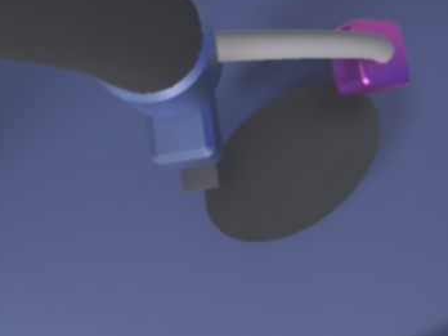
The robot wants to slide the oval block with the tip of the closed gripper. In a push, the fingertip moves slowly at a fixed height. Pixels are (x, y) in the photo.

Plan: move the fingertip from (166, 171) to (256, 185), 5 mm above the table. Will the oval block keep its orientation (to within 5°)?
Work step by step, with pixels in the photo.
In the photo, it goes mostly right.
The center of mass is at (292, 162).
The push's line passes below the center of mass.
Pushing right, below the center of mass, turns it counterclockwise.
Answer: No.
